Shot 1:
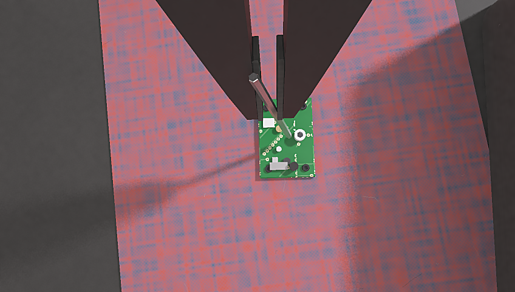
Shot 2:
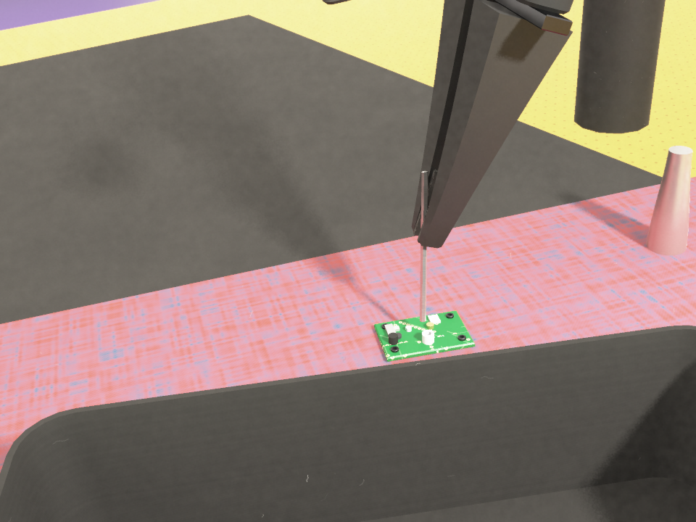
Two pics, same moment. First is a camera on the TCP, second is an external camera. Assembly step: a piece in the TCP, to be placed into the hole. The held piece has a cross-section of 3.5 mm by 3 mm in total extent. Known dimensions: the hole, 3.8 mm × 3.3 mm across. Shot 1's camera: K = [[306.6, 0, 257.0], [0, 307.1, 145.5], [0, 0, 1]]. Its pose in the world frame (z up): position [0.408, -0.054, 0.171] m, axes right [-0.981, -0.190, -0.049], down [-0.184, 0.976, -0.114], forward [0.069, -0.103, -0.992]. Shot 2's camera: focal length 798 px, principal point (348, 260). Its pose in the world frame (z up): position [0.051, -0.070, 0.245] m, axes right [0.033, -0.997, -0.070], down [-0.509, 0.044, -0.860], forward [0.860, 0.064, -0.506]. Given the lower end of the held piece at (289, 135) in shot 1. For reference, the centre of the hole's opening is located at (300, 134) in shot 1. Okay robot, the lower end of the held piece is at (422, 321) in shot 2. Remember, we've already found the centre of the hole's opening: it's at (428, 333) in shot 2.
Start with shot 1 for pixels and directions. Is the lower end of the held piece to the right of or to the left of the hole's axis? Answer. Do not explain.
Left
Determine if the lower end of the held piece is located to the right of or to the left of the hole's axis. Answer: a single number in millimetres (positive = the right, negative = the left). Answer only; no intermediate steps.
-6.6
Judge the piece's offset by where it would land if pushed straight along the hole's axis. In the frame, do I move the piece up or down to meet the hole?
up
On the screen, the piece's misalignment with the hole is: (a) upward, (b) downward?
(b) downward
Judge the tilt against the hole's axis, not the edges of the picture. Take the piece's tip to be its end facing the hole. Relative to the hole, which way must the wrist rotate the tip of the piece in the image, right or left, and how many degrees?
Left, 11 degrees
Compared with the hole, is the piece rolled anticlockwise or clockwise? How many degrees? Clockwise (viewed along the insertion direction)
Can't tell exactly from this view: somewhere between 34 deg clockwise and 5 deg anticlockwise. A closer look or another angle would help.
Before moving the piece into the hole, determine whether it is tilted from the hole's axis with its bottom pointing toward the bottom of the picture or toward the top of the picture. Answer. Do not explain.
Down
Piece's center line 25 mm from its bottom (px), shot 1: (282, 124)
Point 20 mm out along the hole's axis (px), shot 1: (303, 128)
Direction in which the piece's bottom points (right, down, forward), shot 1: [0.24, 0.19, 0.95]
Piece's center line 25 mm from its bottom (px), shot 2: (423, 277)
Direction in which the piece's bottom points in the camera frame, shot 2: [0.02, 0.95, 0.33]
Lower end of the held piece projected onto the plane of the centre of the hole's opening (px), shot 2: (422, 326)
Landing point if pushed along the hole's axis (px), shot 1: (288, 136)
